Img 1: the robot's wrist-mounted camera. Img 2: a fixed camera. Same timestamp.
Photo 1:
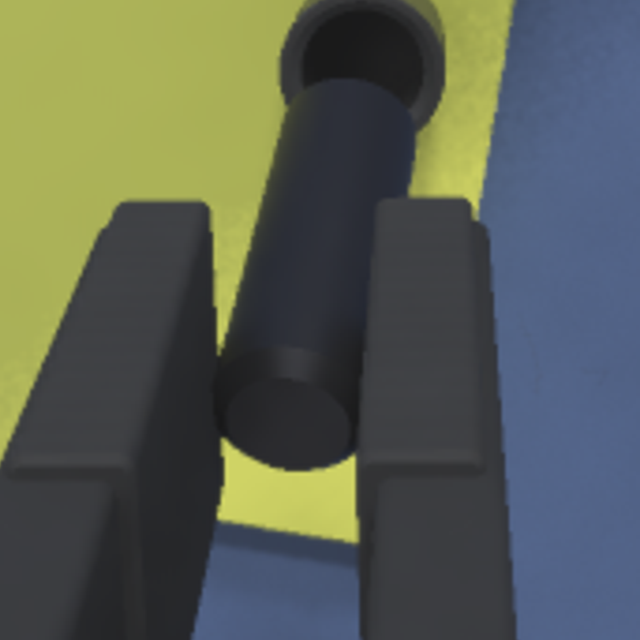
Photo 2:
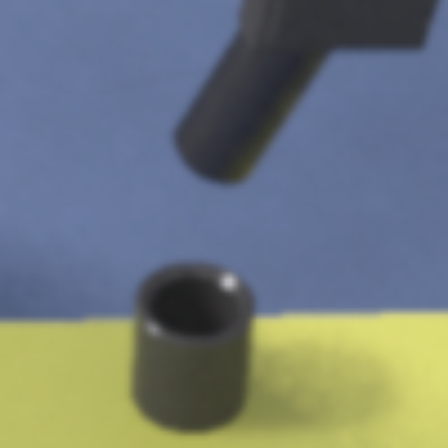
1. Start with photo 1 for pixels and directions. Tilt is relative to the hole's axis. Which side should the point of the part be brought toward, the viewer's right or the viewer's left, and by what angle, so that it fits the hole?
The viewer's left, 4.6°

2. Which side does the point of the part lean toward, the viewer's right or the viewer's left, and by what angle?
The viewer's right, 4.6°

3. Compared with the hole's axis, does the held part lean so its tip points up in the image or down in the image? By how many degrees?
up, 23.4°

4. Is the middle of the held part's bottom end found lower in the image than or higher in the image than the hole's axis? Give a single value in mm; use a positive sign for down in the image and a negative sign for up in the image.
0.1
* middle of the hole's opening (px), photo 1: [361, 72]
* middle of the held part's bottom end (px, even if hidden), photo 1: [351, 125]
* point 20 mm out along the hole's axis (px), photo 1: [353, 108]
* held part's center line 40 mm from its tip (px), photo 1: [289, 418]
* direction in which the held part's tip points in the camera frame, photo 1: [0.10, -0.48, 0.87]
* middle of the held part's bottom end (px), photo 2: [206, 160]
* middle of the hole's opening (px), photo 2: [195, 300]
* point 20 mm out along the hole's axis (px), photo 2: [203, 202]
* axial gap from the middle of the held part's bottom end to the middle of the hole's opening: 28.0 mm
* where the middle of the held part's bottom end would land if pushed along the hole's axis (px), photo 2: [195, 300]
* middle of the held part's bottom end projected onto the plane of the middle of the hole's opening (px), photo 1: [363, 73]
